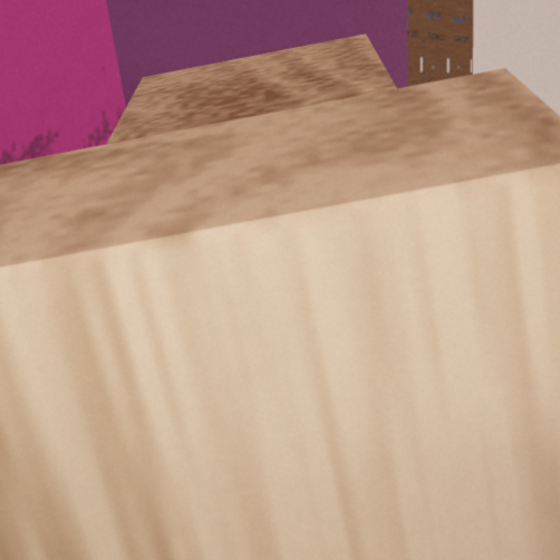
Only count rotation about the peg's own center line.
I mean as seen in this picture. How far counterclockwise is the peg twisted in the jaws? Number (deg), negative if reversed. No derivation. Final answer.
11
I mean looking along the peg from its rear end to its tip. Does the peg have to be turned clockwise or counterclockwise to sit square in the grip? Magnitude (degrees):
11 degrees clockwise
